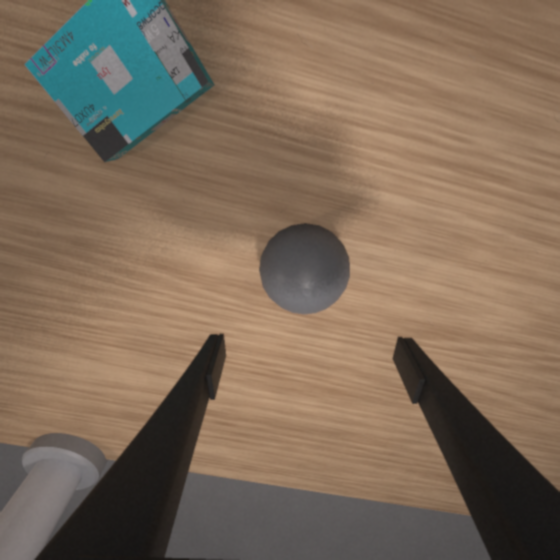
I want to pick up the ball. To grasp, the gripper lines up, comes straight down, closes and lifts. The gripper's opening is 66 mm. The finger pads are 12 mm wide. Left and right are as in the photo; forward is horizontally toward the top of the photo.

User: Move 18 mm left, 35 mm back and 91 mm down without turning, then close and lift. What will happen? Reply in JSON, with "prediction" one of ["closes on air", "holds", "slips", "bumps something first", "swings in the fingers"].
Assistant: {"prediction": "bumps something first"}
